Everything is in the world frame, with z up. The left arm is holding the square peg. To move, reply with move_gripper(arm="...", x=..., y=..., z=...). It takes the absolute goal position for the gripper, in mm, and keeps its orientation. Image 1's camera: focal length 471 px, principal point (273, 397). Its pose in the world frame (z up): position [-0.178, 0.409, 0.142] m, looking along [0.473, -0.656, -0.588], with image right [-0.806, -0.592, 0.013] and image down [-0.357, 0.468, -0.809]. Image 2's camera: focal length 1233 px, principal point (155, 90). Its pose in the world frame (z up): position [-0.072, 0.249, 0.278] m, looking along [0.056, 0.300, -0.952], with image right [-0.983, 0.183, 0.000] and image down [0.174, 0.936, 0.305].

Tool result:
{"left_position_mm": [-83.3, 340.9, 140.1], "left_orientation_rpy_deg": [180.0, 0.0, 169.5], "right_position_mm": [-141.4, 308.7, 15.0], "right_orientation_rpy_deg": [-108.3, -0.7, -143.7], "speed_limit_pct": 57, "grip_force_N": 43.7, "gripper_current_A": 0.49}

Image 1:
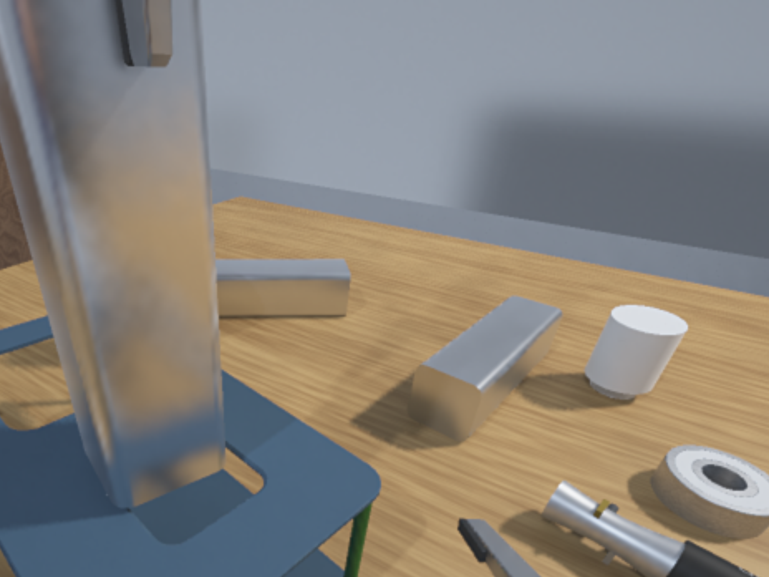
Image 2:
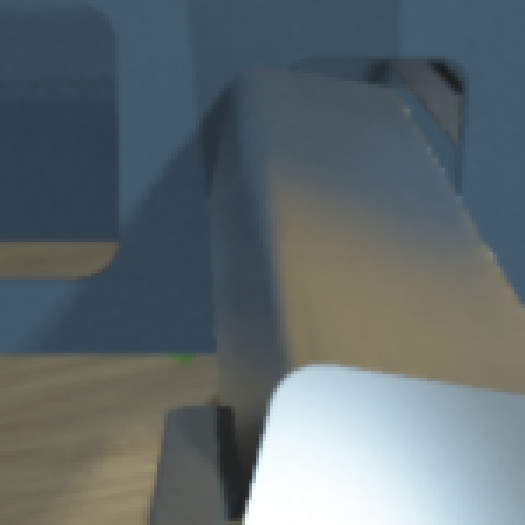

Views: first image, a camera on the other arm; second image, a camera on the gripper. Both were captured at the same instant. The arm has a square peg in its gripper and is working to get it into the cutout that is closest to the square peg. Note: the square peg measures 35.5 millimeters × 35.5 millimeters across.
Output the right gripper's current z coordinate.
15.0 mm
